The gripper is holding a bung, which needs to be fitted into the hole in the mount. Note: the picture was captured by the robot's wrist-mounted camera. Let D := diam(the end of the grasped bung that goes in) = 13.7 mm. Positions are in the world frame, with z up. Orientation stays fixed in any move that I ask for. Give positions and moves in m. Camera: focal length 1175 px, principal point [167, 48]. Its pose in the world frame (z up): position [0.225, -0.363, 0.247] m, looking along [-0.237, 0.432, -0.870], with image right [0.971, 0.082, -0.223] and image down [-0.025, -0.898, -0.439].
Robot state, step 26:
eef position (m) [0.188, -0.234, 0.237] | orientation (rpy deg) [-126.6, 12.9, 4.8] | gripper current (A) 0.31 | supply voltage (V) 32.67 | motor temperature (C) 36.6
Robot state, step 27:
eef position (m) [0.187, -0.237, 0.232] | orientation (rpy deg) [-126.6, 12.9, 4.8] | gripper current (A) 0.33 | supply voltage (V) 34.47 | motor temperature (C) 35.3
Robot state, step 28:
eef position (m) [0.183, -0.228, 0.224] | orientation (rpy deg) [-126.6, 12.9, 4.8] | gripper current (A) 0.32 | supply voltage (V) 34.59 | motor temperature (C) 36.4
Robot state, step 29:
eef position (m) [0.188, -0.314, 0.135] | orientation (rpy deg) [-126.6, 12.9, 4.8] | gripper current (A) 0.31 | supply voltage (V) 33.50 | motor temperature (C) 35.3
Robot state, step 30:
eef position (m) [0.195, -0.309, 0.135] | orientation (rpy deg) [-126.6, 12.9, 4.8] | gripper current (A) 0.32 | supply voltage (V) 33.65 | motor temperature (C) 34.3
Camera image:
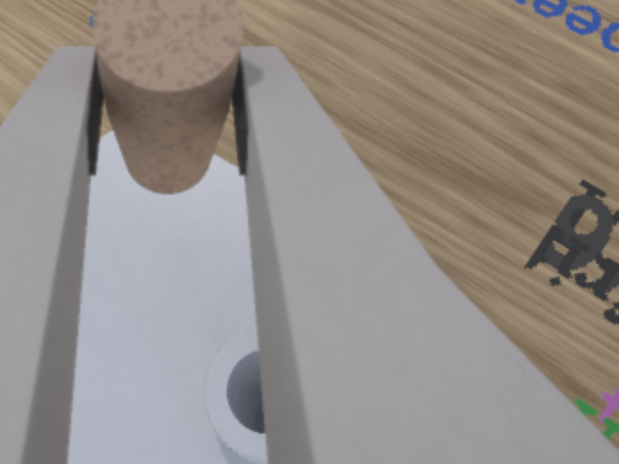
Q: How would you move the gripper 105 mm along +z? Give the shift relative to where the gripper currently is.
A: [0.000, 0.000, 0.105]
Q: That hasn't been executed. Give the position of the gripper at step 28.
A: [0.183, -0.228, 0.224]
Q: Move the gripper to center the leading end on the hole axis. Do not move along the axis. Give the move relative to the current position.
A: [0.001, -0.014, 0.000]
